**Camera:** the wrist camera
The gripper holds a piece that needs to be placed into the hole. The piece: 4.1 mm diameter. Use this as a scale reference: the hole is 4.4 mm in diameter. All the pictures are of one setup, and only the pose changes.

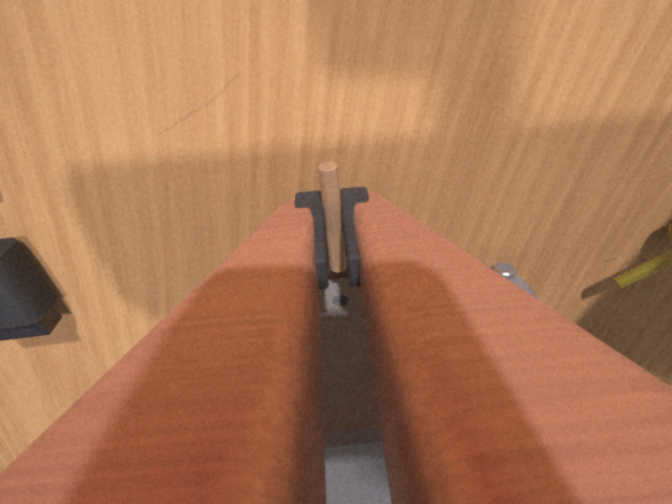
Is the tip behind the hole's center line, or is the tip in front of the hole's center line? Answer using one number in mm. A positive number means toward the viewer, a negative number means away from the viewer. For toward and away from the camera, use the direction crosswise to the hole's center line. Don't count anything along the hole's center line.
-2.0
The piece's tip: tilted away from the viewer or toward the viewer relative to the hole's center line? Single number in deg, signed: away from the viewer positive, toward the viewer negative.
+3.2
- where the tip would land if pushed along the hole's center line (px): (340, 294)

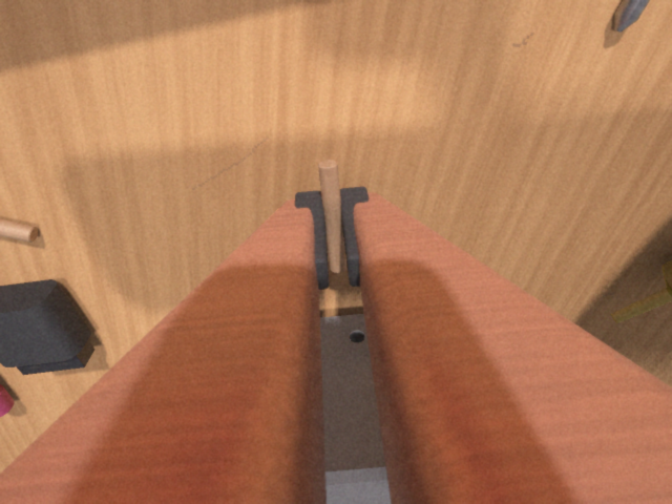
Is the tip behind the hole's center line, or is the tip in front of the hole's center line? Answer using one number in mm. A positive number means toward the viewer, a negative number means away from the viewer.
-1.6
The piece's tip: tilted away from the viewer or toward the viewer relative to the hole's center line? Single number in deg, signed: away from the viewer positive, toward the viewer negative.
+1.1
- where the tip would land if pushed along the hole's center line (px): (344, 333)

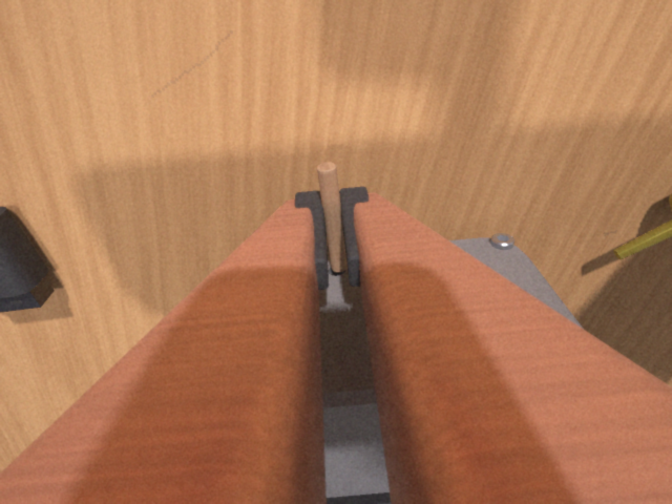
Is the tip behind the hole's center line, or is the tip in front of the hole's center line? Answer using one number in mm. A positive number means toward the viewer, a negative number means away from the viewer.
+1.0
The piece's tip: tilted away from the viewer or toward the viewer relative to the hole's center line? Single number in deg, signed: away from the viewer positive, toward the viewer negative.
+3.8
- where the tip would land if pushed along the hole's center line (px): (339, 272)

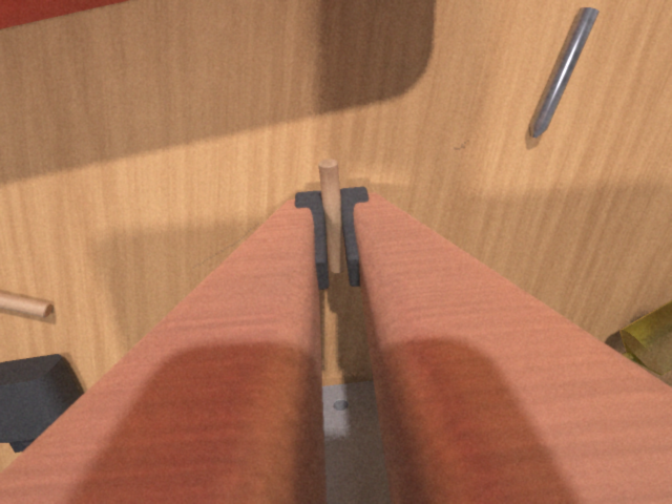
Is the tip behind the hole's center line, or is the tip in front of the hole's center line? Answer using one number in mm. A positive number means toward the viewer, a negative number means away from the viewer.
+1.6
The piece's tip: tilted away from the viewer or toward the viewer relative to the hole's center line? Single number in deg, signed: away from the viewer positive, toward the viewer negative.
+13.3
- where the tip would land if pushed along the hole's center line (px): (351, 407)
